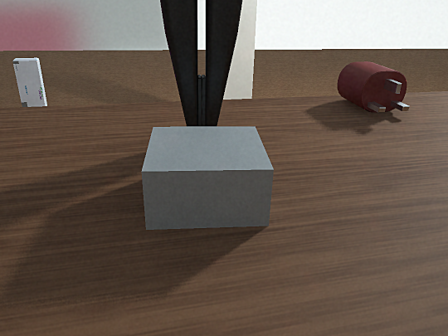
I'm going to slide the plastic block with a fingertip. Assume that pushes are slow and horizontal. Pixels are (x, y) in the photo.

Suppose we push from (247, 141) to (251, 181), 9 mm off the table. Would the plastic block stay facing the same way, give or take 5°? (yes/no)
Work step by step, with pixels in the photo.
In the photo, it goes mostly down.
The center of mass is at (206, 172). Projected to the push's height, it's at (206, 182).
The push's line passes right of the center of mass.
Pushing down, right of the center of mass, turns it clockwise.
Answer: no
